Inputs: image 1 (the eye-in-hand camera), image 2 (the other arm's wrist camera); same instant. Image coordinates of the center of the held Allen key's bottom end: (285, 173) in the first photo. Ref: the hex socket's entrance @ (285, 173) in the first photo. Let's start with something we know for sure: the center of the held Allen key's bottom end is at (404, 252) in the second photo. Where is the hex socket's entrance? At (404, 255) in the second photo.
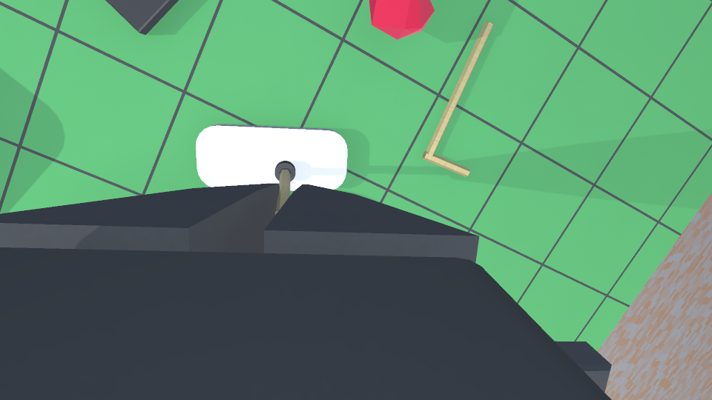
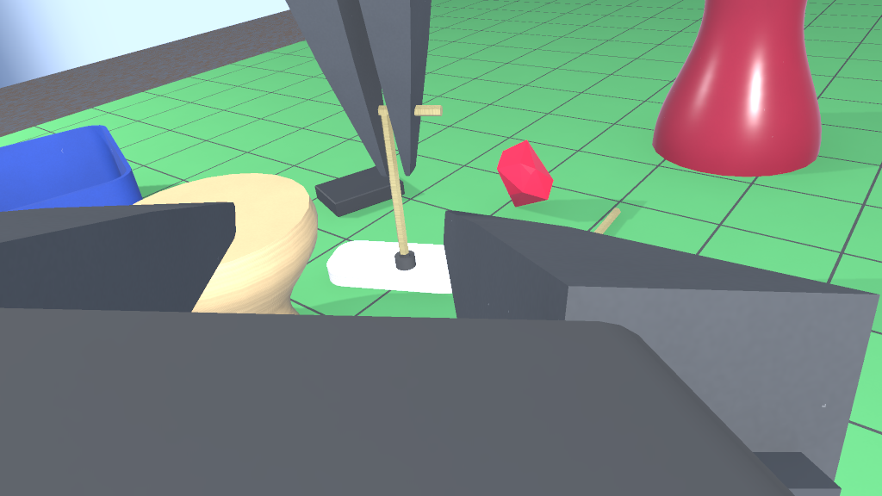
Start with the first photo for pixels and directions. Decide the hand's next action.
It's lined up and straight, so slide it straight in.
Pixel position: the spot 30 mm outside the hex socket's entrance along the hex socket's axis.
(284, 188)
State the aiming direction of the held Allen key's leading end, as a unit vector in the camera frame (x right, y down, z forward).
[-0.15, -0.28, 0.95]
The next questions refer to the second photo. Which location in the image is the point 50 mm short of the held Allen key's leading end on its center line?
(391, 156)
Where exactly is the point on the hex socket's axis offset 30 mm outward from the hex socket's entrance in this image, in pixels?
(396, 199)
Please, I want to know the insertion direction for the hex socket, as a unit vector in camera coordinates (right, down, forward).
[0.09, 0.85, 0.52]
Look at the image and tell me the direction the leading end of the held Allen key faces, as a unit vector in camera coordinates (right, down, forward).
[0.09, 0.86, 0.51]
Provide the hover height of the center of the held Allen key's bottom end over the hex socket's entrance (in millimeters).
1.3 mm
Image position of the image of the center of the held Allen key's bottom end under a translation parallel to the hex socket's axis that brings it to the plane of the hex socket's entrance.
(404, 255)
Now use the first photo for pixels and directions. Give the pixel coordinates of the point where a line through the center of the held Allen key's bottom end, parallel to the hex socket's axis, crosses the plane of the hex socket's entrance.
(285, 173)
